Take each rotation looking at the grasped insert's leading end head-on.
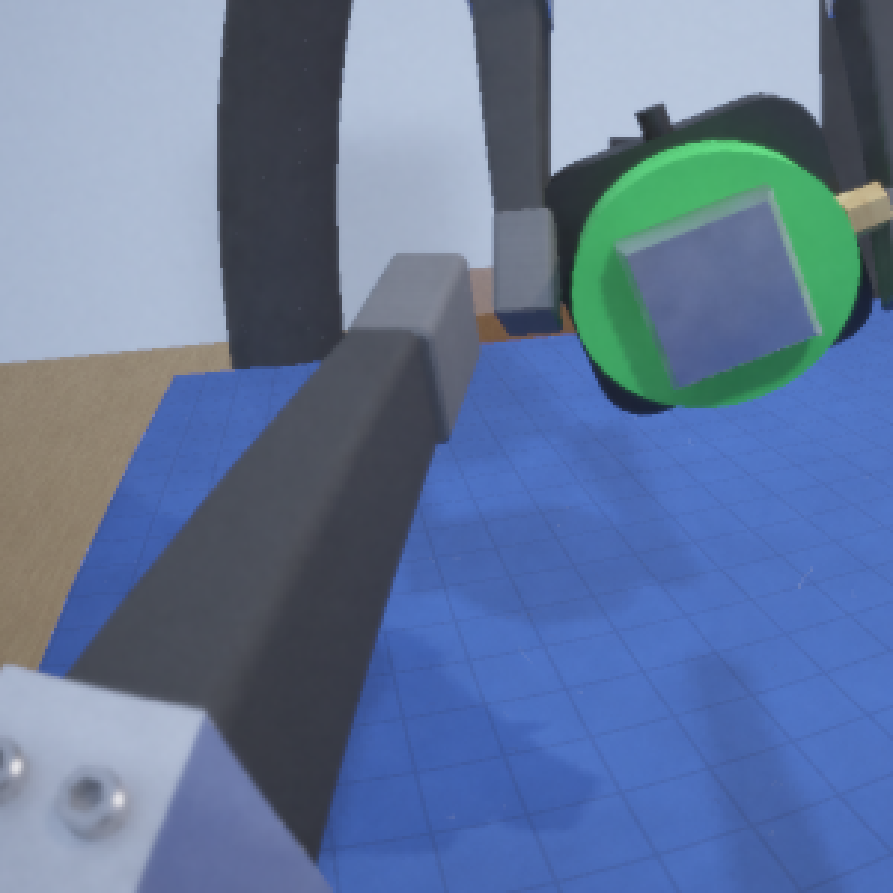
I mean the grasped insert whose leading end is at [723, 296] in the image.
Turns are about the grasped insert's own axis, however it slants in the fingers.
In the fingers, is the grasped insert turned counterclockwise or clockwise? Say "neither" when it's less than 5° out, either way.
Counterclockwise
